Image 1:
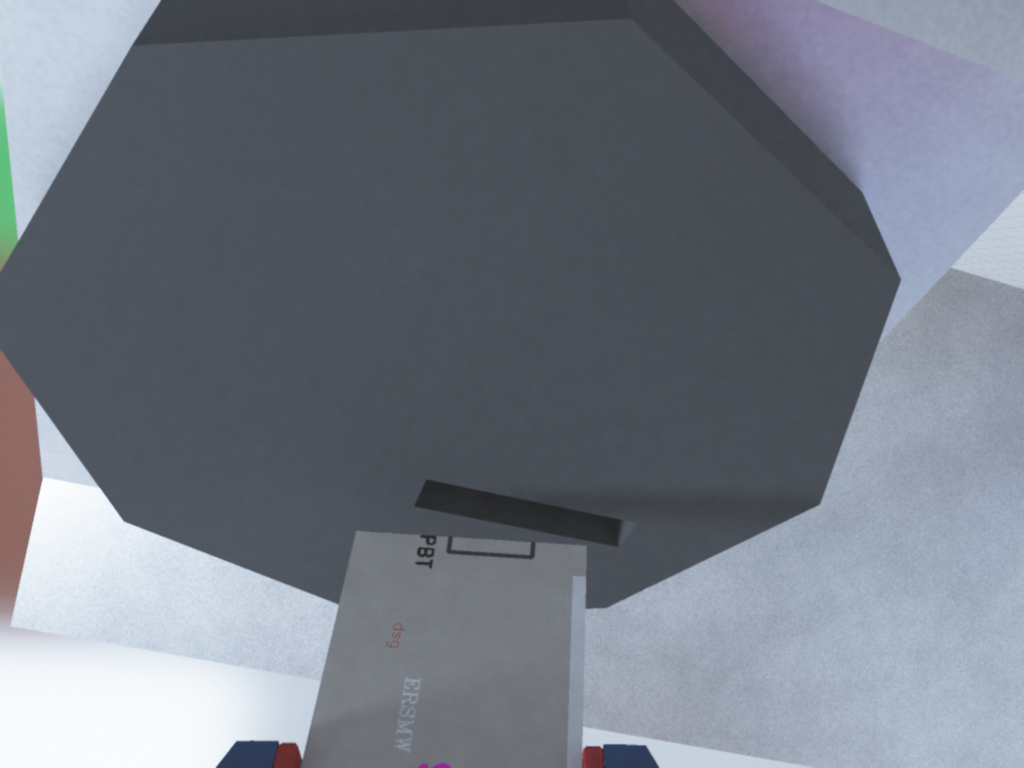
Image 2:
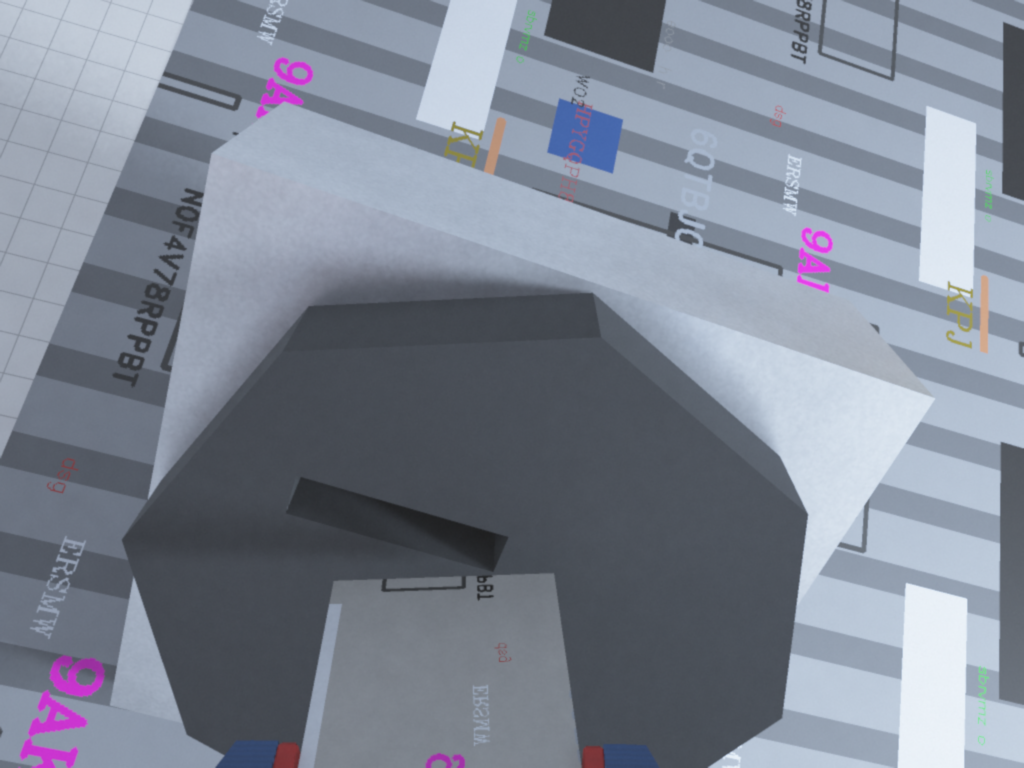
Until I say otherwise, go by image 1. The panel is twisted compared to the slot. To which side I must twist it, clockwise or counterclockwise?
Clockwise
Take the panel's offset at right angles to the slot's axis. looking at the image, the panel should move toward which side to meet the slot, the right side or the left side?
the right side
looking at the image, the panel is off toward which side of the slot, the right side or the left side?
the left side
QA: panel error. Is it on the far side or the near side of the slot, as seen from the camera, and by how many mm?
Near side, 4.7 mm
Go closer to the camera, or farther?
Farther.
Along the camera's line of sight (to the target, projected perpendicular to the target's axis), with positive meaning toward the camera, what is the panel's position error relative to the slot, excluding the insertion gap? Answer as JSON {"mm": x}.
{"mm": 4.7}
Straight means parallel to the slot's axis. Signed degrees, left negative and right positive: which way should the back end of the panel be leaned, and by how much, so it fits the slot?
+3.8°
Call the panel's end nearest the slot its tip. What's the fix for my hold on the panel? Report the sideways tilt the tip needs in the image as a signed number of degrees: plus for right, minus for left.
-3.8°
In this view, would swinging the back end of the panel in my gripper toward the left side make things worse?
Yes
